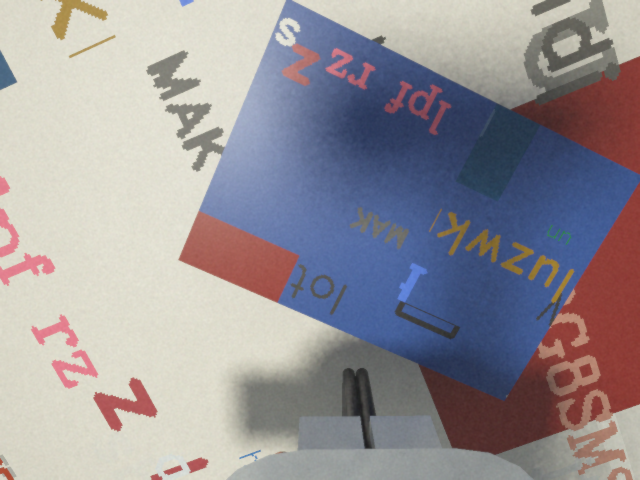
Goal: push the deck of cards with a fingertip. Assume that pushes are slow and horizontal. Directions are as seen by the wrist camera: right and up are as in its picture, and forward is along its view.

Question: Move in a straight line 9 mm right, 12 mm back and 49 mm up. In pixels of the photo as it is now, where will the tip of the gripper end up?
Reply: [391, 235]

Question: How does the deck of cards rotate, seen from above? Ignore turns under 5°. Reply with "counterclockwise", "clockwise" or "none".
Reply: none
